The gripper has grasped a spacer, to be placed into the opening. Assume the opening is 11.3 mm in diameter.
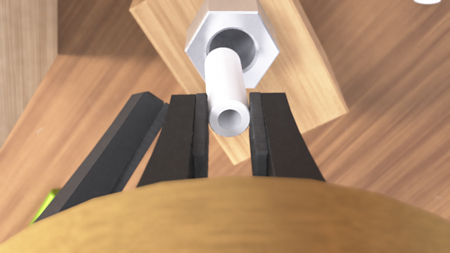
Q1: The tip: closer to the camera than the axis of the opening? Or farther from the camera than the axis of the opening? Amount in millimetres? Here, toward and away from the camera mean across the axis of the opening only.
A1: Farther, 3 mm

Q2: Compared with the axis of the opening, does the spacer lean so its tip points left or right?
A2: Left

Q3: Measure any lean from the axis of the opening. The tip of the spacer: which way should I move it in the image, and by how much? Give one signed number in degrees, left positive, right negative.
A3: -3°

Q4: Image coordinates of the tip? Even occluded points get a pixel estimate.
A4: (222, 64)

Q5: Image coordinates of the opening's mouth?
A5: (232, 51)

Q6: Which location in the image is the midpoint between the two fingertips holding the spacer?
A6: (228, 115)

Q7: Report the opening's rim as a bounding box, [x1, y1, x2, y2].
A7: [209, 29, 255, 73]

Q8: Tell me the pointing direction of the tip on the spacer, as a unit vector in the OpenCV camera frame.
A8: [-0.06, -0.52, 0.85]

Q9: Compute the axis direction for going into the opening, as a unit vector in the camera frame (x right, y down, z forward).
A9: [-0.01, -0.52, 0.86]

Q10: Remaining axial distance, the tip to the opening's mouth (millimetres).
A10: 0 mm

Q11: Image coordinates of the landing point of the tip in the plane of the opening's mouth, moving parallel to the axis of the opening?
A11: (222, 63)

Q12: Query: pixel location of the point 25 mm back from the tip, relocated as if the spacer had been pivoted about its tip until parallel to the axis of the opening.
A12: (223, 115)
